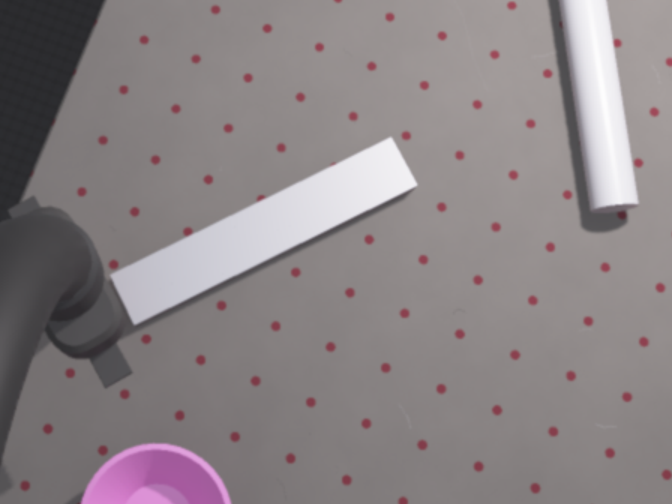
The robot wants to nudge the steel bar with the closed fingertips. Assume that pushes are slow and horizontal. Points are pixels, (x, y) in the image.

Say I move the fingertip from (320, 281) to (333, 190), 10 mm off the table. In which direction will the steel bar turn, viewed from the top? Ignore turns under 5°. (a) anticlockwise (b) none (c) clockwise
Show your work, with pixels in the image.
In the image, it goes mostly up.
The center of mass is at (264, 231).
The push's line passes right of the center of mass.
Pushing up, right of the center of mass, turns it counterclockwise.
Answer: a
